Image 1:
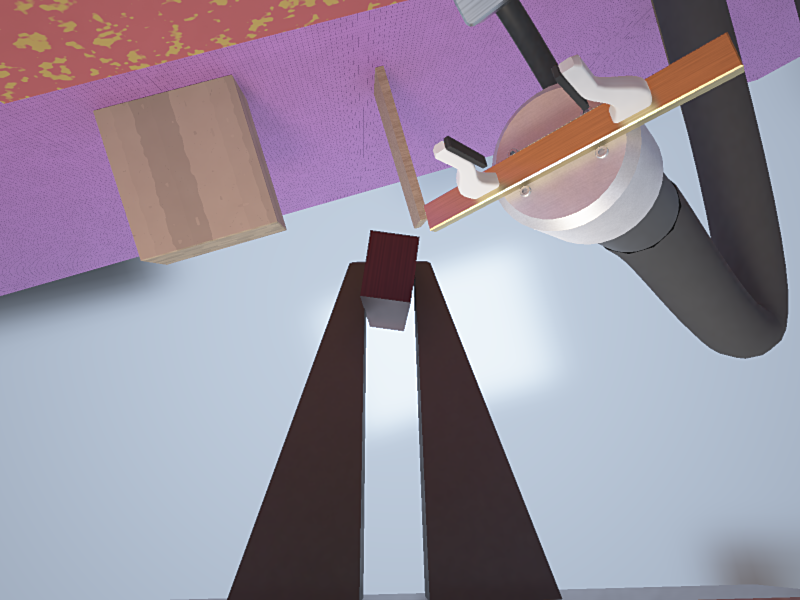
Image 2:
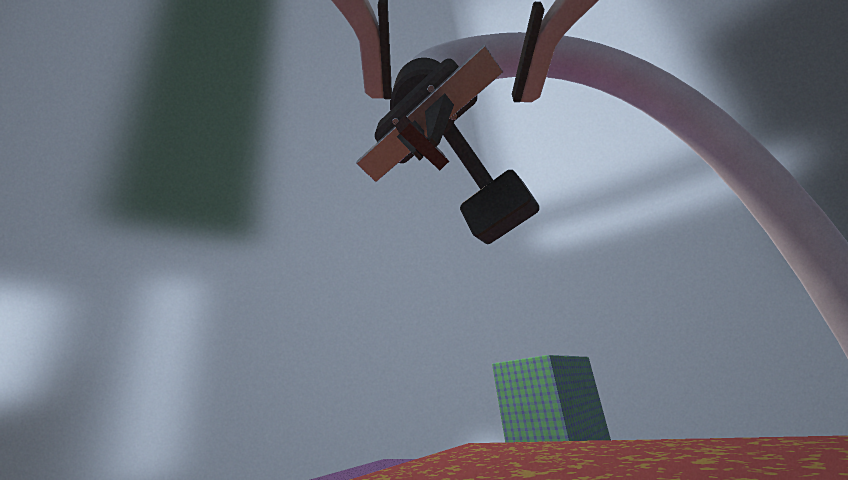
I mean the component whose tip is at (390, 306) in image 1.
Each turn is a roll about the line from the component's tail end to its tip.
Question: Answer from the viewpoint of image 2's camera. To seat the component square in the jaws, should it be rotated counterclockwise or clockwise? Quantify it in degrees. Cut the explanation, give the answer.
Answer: 8.6 deg clockwise

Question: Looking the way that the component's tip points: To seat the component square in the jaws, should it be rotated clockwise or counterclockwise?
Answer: Counterclockwise

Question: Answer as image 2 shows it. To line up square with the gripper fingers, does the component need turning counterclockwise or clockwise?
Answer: Clockwise

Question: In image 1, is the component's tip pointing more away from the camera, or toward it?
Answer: Away
